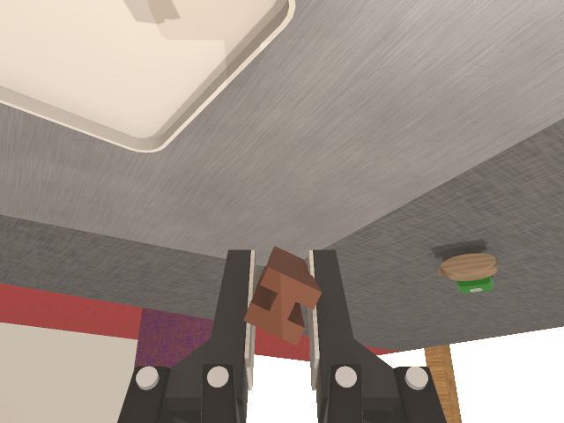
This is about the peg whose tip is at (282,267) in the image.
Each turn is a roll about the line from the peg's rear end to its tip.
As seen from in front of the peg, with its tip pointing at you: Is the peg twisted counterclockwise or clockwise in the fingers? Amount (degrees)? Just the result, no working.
Counterclockwise, 25°

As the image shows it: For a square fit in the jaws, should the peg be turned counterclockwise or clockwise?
Counterclockwise

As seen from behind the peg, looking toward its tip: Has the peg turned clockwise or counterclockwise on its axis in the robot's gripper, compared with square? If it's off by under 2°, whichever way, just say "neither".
Clockwise

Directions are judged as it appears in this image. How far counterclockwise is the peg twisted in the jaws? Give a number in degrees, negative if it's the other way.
-25
